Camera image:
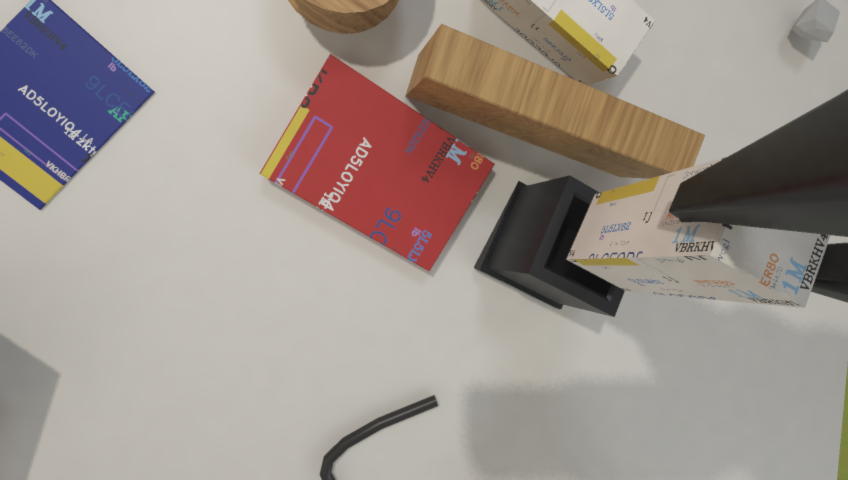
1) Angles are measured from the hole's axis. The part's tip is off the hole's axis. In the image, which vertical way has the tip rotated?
Down
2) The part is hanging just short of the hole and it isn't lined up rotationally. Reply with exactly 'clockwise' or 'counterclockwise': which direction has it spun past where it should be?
clockwise
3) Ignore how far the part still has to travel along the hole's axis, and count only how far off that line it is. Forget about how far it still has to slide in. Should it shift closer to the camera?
Yes
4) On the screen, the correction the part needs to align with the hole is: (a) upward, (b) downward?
(b) downward
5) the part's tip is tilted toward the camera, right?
no
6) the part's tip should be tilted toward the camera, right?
yes
